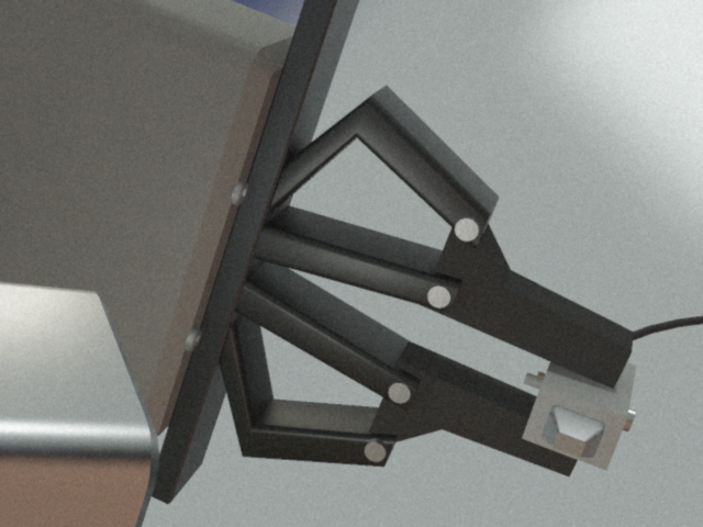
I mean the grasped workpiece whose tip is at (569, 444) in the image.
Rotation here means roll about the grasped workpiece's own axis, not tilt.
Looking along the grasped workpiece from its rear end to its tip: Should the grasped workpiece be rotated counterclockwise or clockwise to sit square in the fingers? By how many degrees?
5 degrees counterclockwise

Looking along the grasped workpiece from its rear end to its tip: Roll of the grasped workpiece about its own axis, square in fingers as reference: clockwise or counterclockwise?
Clockwise

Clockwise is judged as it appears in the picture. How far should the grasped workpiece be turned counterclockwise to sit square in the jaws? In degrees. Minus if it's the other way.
-5
